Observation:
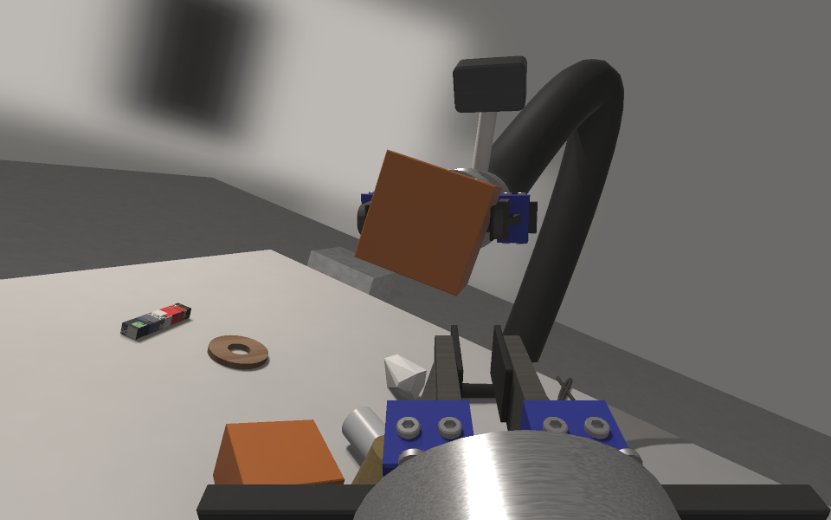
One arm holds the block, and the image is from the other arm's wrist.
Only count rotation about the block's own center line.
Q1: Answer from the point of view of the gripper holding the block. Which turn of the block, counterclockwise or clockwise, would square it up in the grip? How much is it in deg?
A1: 18° clockwise
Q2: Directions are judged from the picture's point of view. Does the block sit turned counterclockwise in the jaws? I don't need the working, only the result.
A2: No
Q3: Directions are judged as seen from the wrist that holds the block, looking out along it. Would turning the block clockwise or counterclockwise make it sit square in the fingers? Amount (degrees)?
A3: 18° clockwise
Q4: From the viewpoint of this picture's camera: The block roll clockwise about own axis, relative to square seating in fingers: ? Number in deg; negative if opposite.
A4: 18
